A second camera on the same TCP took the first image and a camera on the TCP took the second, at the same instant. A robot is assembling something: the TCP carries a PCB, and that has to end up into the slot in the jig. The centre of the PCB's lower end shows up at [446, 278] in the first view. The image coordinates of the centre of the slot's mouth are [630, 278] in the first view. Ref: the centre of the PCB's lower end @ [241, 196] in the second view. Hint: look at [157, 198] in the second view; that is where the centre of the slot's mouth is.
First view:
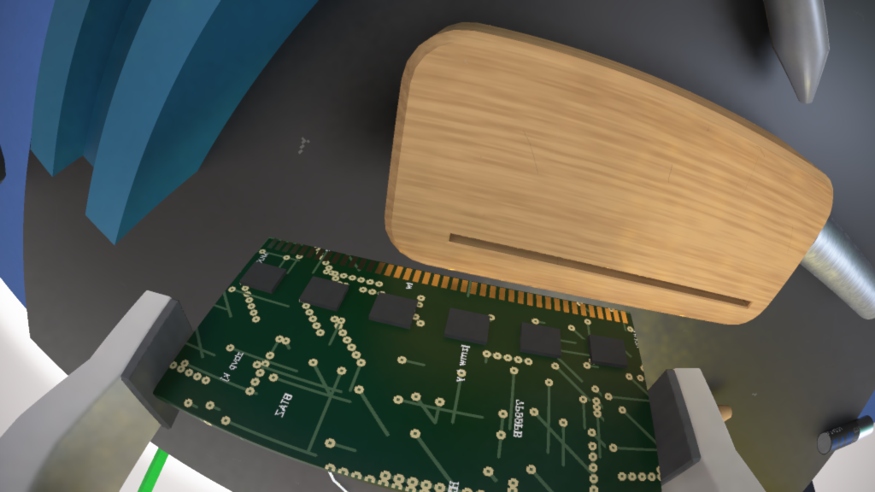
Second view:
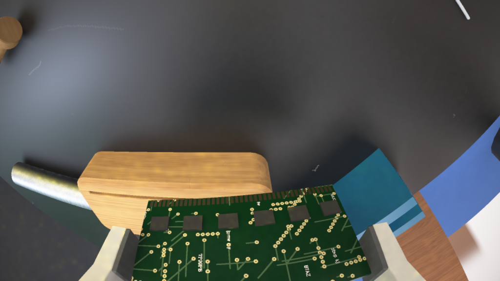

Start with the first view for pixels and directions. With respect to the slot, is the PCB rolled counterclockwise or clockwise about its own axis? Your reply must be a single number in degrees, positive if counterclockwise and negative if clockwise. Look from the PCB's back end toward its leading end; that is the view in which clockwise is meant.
3
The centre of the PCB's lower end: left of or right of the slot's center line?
left
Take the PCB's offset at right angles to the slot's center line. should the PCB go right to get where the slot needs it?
yes
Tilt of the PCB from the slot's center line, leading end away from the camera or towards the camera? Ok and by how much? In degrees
away, 1°
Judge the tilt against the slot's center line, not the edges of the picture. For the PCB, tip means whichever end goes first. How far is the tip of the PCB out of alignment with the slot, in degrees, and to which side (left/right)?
3 degrees, right
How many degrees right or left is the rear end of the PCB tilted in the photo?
3° left.
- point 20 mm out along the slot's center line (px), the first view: [653, 347]
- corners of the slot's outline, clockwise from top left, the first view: [457, 236], [748, 301], [744, 307], [455, 244]
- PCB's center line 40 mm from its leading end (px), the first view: [400, 455]
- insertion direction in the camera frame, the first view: [0.13, -0.60, 0.79]
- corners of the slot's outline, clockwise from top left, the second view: [90, 191], [240, 199], [240, 202], [92, 194]
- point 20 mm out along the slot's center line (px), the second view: [147, 233]
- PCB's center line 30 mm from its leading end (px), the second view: [248, 260]
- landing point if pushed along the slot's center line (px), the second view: [240, 190]
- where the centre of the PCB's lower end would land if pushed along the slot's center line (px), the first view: [448, 267]
